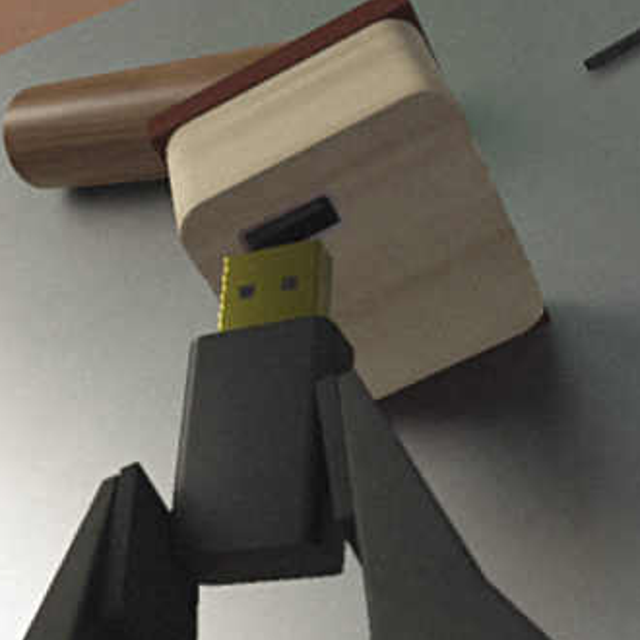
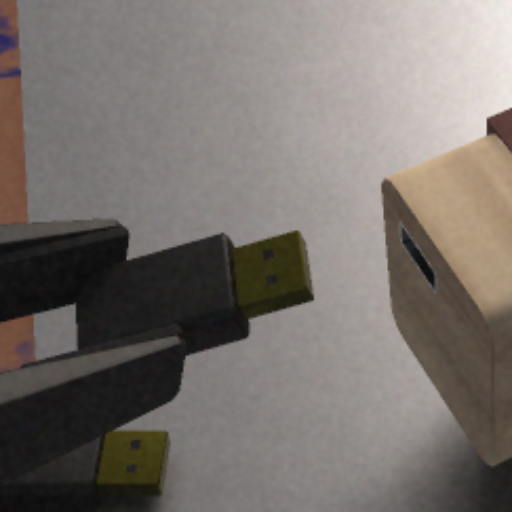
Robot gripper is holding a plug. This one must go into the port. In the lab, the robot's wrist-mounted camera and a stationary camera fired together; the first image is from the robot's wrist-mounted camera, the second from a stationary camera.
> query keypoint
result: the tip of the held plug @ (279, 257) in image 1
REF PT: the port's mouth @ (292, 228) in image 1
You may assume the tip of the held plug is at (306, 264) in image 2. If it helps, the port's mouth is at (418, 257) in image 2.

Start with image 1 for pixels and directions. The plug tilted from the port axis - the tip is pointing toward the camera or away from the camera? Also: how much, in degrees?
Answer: 18° toward
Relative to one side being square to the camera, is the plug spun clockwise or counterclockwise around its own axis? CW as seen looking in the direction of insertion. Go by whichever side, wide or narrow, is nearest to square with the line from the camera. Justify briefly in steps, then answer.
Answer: Across its tip, its midline runs from (233, 266) to (326, 247)
Square to the camera, that would run from (228, 253) to (330, 261)
So it's rolled about 26° counterclockwise
Final answer: counterclockwise
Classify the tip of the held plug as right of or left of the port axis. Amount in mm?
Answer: 2.5 mm left
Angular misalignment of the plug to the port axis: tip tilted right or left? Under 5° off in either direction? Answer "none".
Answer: right
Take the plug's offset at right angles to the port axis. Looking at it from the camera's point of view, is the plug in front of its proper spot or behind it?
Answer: front
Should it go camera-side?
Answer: No.
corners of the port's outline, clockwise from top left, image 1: (242, 235), (326, 193), (342, 221), (259, 262)
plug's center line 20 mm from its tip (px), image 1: (267, 406)
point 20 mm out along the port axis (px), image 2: (315, 302)
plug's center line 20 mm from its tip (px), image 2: (192, 297)
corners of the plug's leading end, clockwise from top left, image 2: (298, 228), (306, 243), (314, 301), (306, 287)
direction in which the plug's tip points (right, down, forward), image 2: [0.96, -0.27, -0.02]
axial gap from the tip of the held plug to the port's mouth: 20.6 mm
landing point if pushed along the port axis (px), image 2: (415, 217)
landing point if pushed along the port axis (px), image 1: (256, 168)
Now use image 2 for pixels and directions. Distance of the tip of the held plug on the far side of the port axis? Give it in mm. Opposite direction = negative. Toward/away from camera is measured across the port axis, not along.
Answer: -8.6
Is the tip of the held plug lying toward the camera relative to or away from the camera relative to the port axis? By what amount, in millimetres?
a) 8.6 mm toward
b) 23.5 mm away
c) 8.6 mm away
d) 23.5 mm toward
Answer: a
